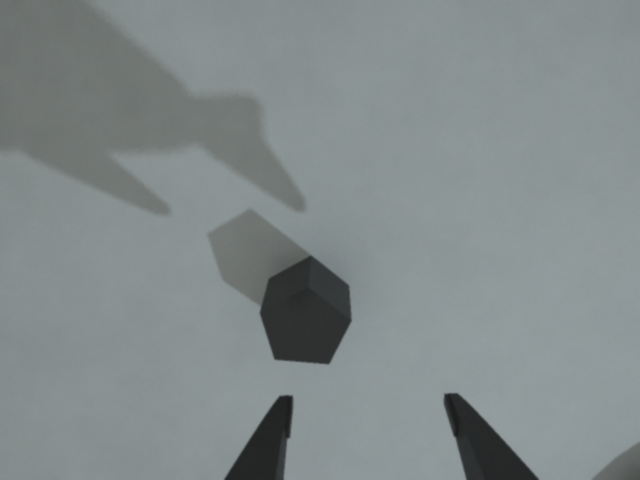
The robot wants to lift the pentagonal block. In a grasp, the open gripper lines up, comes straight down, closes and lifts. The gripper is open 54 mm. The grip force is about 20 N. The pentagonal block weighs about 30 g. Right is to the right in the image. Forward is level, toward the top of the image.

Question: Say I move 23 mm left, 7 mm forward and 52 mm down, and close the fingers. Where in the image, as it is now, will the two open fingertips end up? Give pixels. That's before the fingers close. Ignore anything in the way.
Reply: (250, 308) and (369, 306)

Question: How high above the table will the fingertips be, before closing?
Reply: 16 mm

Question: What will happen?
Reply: It's held firmly, and lifts cleanly.

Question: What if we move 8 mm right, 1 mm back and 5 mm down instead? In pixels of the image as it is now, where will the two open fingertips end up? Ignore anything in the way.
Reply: (316, 393) and (462, 392)

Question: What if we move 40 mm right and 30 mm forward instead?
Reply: (410, 330) and (572, 328)
